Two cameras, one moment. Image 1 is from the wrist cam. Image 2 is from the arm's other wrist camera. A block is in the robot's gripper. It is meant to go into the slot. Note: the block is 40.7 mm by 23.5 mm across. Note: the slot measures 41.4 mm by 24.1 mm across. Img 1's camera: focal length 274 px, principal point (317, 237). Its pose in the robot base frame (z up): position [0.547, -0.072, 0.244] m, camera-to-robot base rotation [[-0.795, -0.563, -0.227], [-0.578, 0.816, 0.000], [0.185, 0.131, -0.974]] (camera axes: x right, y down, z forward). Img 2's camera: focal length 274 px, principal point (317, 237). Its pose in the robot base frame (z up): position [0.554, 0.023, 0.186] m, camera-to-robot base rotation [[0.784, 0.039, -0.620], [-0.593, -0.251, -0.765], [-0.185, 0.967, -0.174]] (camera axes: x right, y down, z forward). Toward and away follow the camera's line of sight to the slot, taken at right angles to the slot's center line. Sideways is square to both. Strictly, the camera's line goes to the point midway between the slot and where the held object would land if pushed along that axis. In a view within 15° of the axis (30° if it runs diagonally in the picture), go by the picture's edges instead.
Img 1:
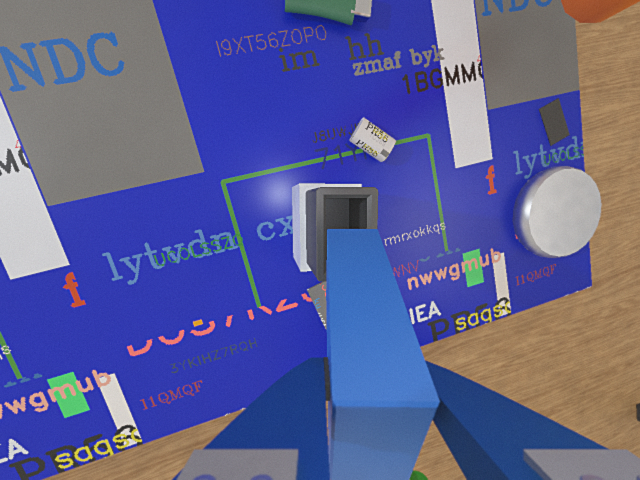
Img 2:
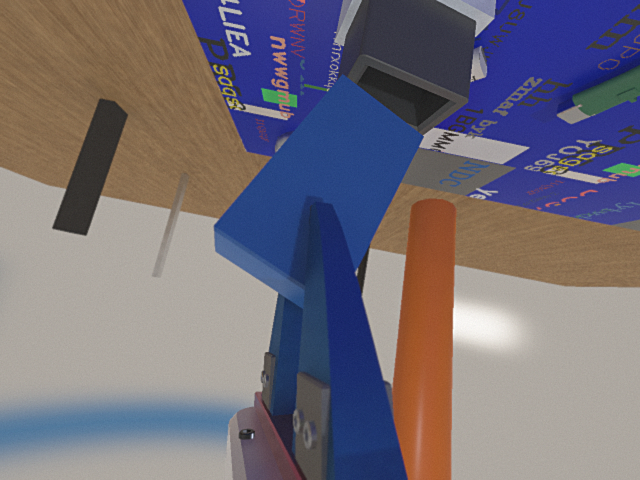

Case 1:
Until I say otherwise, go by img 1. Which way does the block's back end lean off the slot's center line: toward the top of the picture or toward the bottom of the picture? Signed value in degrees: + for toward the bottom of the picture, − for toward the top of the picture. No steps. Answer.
+25
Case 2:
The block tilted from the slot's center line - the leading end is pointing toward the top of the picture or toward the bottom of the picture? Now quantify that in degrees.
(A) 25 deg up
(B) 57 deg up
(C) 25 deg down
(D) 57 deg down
A
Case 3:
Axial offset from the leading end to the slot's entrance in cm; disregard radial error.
1.79 cm
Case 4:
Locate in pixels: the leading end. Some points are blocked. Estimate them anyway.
(349, 263)
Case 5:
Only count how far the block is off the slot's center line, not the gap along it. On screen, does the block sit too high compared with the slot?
No
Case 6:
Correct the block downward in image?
No
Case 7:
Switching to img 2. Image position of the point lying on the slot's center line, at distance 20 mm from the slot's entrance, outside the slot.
(389, 141)
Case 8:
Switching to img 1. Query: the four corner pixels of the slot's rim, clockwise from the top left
(326, 198), (368, 197), (367, 269), (327, 271)
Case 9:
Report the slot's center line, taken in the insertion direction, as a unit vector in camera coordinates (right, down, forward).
[-0.18, -0.13, 0.97]
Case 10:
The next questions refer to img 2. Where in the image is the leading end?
(370, 124)
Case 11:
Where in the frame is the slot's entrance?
(395, 103)
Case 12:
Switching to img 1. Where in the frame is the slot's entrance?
(347, 234)
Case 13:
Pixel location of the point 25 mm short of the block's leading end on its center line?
(354, 297)
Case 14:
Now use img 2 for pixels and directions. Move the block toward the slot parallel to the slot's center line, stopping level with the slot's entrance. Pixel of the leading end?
(376, 88)
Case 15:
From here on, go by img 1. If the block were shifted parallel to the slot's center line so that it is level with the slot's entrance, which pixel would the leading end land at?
(340, 256)
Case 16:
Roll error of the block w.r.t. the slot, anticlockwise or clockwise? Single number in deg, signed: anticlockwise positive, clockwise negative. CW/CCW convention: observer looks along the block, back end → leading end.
+2
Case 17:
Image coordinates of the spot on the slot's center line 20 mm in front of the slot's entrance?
(359, 239)
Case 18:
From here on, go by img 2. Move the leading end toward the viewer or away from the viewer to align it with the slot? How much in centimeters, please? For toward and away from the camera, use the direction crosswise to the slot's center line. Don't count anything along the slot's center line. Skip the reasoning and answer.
0.89 cm away
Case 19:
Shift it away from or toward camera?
Away
